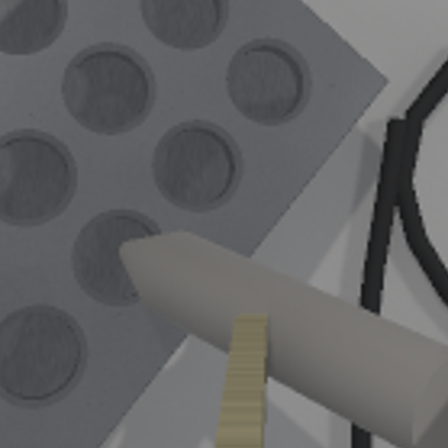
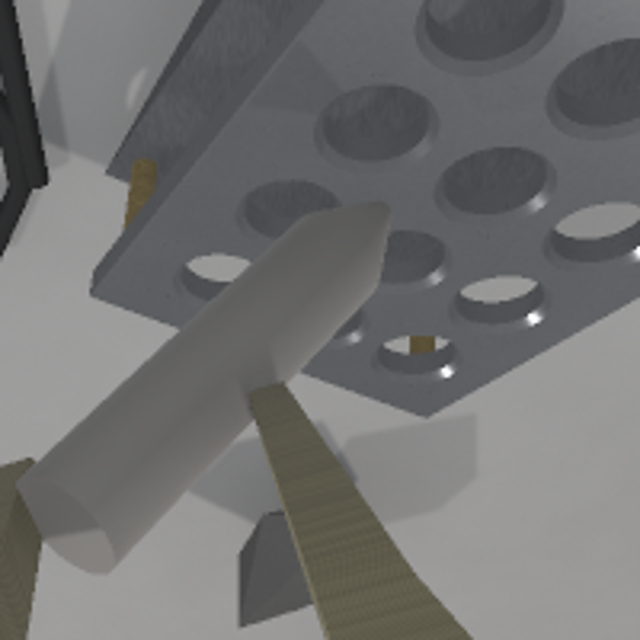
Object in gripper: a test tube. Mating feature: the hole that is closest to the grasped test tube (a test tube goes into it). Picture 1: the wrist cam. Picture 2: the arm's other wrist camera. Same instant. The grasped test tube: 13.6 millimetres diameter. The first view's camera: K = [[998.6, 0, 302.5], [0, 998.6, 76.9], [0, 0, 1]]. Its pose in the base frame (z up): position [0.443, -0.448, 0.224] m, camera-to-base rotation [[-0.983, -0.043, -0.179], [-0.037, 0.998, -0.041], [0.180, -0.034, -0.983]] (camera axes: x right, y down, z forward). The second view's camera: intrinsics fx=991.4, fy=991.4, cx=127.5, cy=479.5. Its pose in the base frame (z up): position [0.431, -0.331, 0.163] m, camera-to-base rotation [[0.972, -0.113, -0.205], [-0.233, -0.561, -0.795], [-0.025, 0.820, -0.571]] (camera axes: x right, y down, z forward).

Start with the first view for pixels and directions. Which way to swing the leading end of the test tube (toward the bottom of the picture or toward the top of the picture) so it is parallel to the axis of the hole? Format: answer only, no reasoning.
Down

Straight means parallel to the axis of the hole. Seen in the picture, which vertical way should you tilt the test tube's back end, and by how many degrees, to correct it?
Up, 17°

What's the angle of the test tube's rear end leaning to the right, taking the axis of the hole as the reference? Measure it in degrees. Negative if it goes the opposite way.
28

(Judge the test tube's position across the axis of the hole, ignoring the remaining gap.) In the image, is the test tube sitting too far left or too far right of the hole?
Left

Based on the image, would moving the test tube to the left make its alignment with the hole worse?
Yes
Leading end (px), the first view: (127, 250)
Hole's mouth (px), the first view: (120, 257)
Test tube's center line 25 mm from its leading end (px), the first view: (225, 299)
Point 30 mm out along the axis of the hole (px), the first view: (148, 254)
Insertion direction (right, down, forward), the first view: [-0.31, 0.18, 0.93]
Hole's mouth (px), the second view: (375, 132)
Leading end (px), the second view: (380, 212)
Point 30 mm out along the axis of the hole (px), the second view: (373, 309)
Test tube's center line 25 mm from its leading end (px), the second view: (279, 312)
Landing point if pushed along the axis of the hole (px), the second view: (381, 136)
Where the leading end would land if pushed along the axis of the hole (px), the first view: (116, 252)

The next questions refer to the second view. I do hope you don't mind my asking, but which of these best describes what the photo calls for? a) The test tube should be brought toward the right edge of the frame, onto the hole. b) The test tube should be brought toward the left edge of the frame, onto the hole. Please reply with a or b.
b
